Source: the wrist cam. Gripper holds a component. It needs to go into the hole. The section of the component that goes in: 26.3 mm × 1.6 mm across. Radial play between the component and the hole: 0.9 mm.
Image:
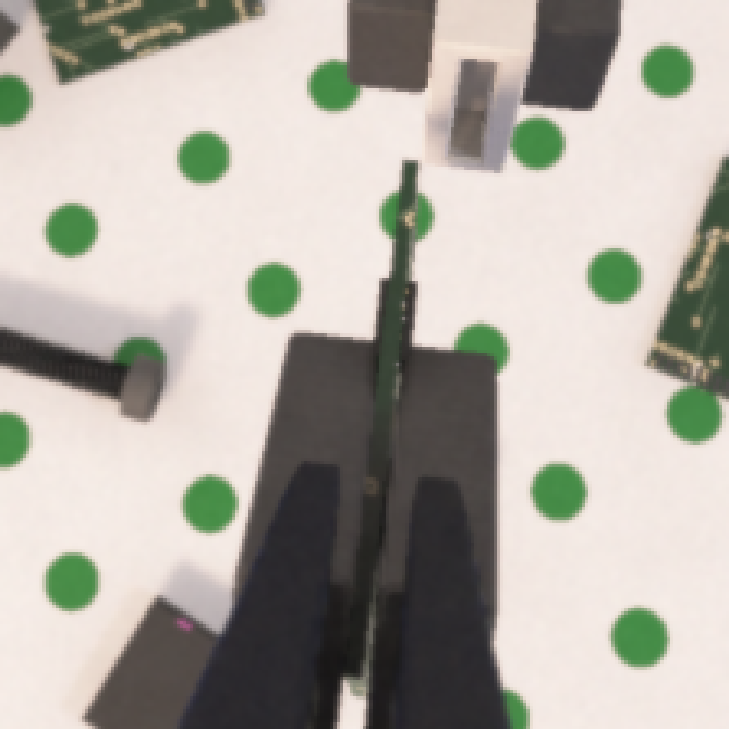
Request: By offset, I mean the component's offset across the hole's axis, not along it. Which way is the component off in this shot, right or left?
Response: It's off to the left.
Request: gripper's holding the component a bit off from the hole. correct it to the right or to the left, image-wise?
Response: to the right
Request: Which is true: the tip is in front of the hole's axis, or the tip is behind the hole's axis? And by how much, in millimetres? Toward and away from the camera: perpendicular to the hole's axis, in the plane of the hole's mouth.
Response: behind, 0.4 mm
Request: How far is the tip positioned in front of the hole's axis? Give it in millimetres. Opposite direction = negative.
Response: -0.4
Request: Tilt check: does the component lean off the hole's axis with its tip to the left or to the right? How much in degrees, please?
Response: 0 deg
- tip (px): (409, 203)
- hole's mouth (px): (471, 115)
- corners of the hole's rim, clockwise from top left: (462, 59), (498, 63), (479, 163), (447, 159)
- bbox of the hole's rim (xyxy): [447, 59, 498, 163]
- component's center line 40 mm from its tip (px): (363, 625)
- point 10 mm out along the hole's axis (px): (462, 208)
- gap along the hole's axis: 9.9 mm
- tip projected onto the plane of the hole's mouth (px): (420, 111)
